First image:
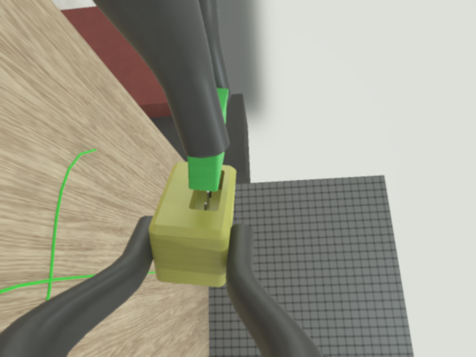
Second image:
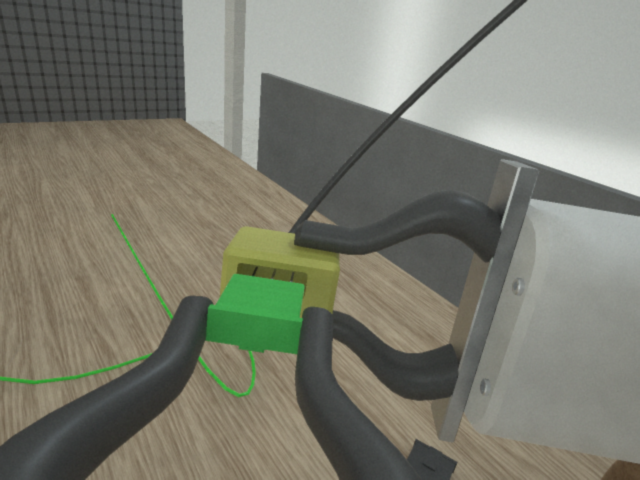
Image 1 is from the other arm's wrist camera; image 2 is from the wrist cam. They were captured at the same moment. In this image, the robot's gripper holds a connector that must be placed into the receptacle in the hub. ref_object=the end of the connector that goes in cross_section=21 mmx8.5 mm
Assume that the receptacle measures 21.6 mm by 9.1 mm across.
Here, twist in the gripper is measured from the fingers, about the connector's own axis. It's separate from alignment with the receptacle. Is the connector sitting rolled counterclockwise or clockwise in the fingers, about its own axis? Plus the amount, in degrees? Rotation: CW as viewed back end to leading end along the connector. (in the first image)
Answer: 4° clockwise
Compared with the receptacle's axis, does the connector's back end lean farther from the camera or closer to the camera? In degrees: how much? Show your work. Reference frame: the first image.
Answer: Leading end at (207, 170)
10 mm back along its center line: (208, 142)
If it were straight, that would be at (207, 142)
The difference has a component of 0.0 px farther from the camera
At about 1.73 px/mm, that's 0.0 / 1.73 = 0.0 mm
Its back end leans asin(0.0 / 10) = 0° that way
=> 0°
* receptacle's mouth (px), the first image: (208, 187)
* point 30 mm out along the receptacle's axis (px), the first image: (208, 102)
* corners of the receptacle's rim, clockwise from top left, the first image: (199, 168), (225, 170), (218, 211), (188, 208)
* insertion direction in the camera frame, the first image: [-0.06, 0.80, 0.60]
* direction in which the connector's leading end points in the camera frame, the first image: [-0.06, 0.80, 0.60]
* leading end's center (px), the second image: (267, 291)
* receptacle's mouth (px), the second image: (271, 281)
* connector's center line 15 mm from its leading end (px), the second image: (258, 316)
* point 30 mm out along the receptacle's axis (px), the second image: (253, 331)
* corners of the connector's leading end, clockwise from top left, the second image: (232, 272), (305, 283), (301, 309), (230, 299)
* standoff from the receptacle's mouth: 7.1 mm
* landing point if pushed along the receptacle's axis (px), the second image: (270, 281)
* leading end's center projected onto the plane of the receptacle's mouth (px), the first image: (207, 187)
